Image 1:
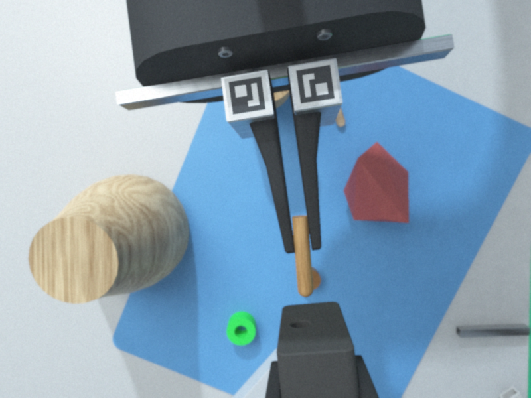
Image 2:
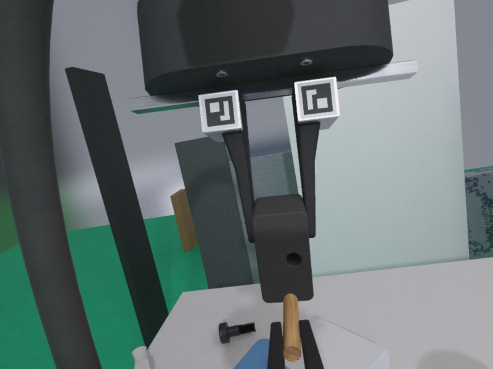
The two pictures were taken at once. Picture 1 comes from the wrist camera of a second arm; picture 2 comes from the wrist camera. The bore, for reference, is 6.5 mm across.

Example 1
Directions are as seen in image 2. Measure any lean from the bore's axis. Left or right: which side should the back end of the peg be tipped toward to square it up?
Right
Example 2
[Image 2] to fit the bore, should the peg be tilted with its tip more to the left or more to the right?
left
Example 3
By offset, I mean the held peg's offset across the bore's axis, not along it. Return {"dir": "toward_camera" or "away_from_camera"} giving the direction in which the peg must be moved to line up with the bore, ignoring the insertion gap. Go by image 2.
{"dir": "toward_camera"}
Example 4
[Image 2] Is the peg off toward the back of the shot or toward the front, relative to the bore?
Toward the back
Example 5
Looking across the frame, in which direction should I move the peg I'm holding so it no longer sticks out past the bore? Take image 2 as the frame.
To the right.
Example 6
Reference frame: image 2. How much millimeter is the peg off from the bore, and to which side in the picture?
2.9 mm to the left
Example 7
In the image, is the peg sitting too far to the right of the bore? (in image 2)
No
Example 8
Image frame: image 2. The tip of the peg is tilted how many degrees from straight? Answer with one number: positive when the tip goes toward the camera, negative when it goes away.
-3°
